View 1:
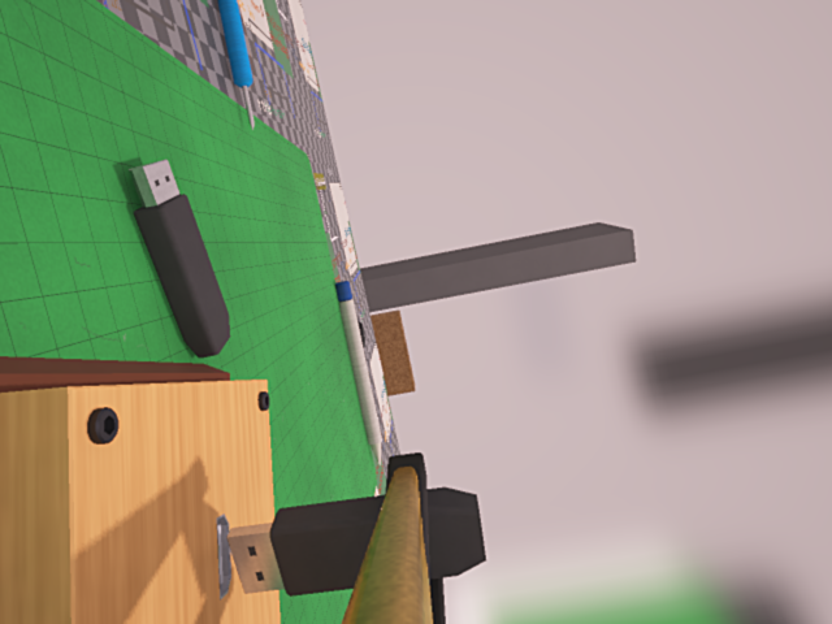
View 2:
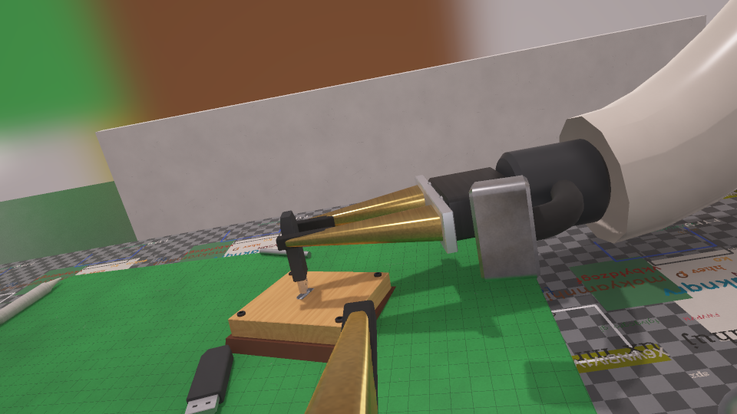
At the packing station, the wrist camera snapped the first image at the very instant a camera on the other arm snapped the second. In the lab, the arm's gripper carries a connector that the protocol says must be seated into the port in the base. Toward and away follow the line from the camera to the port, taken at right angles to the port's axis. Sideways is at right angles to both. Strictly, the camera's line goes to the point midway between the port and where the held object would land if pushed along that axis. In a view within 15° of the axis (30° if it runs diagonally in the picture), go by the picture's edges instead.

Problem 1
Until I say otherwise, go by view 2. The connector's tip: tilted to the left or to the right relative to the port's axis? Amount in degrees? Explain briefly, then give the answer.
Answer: Tip at (304, 288)
30 mm back along its center line: (293, 244)
If it were straight, that would be at (294, 243)
The difference has a component of 1.6 px to the left
At about 1.7 px/mm, that's 1.6 / 1.7 = 0.9 mm
Its rear end leans asin(0.9 / 30) = 2° that way, so its tip points to the right
Final answer: right, 2°
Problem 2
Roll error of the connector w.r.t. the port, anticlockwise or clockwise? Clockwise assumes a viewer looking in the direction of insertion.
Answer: anticlockwise
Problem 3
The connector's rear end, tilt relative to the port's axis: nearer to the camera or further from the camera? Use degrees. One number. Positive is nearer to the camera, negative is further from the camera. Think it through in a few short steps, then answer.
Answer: Tip at (304, 288)
30 mm back along its center line: (293, 244)
If it were straight, that would be at (294, 243)
The difference has a component of 0.6 px nearer to the camera
At about 0.48 px/mm, that's 0.6 / 0.48 = 1.2 mm
Its rear end leans asin(1.2 / 30) = 2° that way, so its tip points further from the camera
Final answer: 2
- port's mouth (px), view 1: (224, 553)
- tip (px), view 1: (238, 557)
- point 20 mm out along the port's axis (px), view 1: (322, 547)
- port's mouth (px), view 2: (304, 293)
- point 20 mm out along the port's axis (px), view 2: (298, 263)
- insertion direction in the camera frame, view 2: [0.15, 0.96, 0.25]
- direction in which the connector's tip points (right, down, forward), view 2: [0.17, 0.94, 0.30]
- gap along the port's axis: 2.7 mm
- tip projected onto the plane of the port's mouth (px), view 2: (304, 292)
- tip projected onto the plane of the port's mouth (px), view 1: (225, 558)
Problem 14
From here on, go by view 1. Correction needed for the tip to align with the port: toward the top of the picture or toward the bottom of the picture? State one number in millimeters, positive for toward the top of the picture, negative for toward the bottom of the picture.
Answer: 0.9
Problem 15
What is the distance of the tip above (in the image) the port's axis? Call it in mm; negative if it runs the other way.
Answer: -0.9
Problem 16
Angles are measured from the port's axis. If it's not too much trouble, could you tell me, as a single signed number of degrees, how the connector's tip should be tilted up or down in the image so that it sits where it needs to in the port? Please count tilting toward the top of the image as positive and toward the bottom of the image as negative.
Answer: +3°
